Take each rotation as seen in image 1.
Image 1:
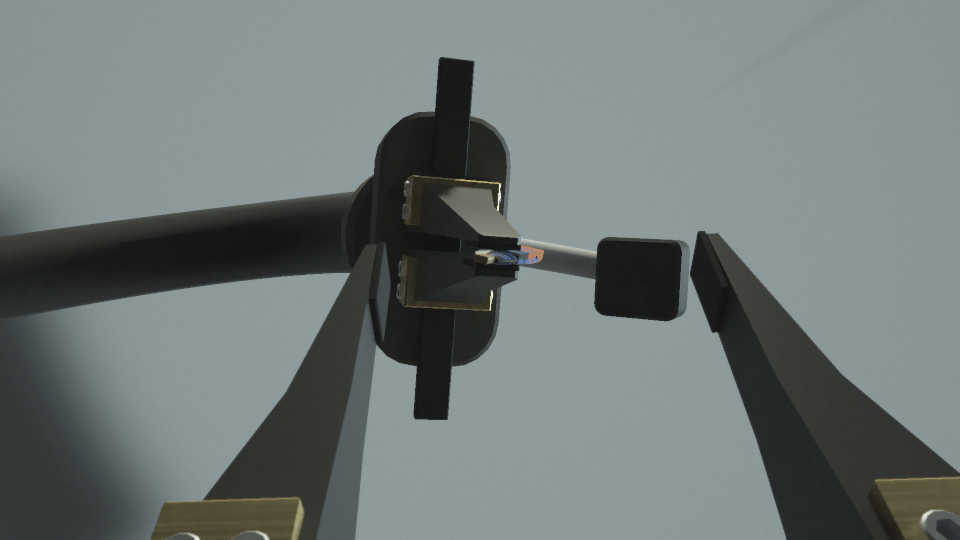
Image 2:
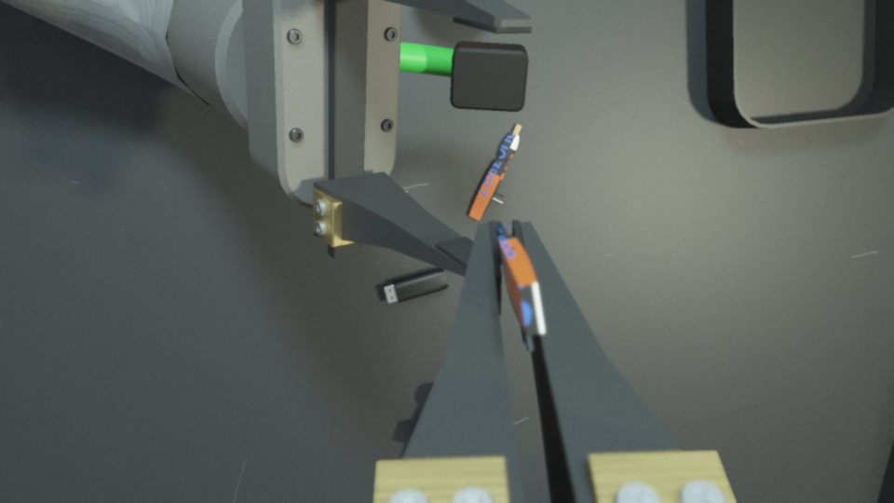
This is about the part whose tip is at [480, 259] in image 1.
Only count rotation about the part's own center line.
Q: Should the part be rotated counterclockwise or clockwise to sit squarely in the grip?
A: counterclockwise

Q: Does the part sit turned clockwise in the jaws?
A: yes

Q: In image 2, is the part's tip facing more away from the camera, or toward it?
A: away
